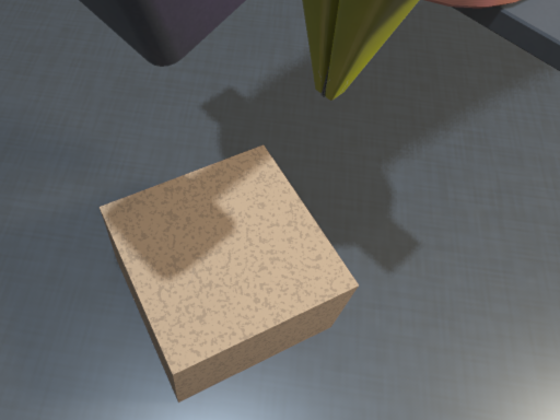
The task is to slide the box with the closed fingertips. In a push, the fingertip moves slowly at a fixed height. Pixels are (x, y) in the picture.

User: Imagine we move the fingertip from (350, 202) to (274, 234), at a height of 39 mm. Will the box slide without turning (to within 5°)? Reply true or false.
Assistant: true
